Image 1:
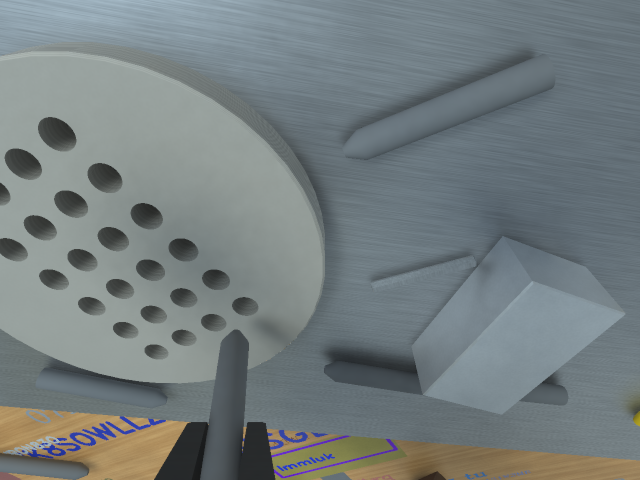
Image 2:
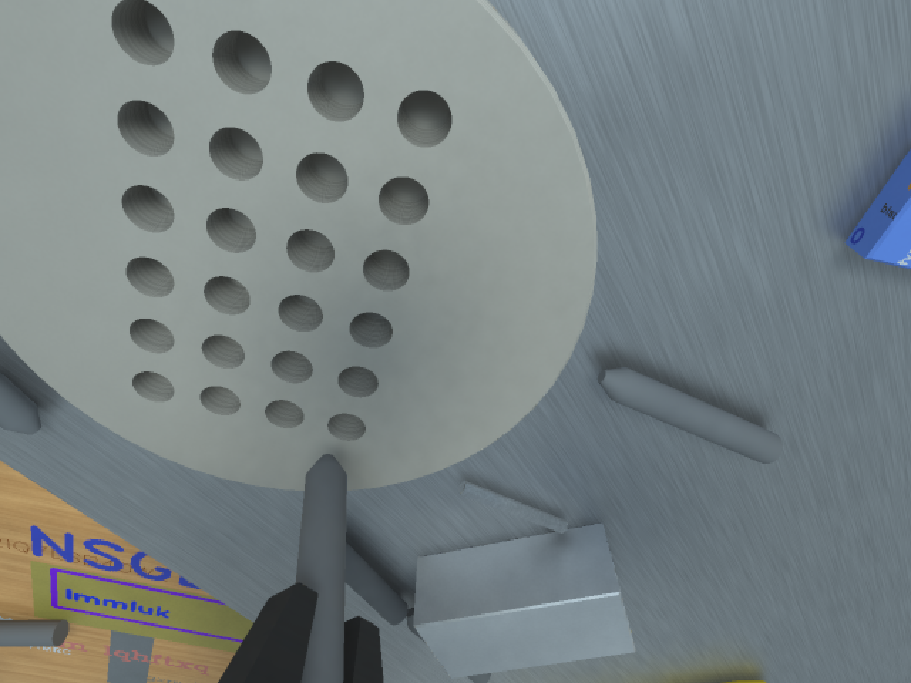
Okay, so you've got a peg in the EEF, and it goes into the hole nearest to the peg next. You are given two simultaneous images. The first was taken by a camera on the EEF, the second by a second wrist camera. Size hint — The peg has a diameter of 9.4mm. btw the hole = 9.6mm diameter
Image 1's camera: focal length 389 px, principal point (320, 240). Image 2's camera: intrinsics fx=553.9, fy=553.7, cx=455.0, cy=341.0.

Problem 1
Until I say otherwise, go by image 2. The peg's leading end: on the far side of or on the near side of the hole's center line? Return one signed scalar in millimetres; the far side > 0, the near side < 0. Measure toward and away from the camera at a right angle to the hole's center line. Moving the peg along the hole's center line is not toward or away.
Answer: 0.9
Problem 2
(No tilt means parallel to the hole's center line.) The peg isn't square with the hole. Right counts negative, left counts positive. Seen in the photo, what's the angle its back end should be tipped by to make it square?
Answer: 8°
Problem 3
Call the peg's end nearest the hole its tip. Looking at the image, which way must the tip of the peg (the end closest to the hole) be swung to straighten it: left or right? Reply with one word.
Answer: right
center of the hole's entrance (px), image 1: (245, 306)
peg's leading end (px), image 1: (236, 333)
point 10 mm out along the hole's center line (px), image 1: (240, 327)
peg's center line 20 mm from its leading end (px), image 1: (231, 379)
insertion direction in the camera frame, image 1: [0.00, -0.58, 0.81]
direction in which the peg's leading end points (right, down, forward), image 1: [-0.11, -0.50, 0.86]
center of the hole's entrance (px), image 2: (346, 427)
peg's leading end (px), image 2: (327, 458)
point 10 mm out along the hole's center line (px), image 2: (339, 457)
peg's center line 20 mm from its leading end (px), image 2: (323, 531)
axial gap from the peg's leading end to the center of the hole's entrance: 10.5 mm
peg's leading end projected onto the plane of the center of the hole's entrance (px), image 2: (335, 427)
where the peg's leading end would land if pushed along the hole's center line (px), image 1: (241, 311)
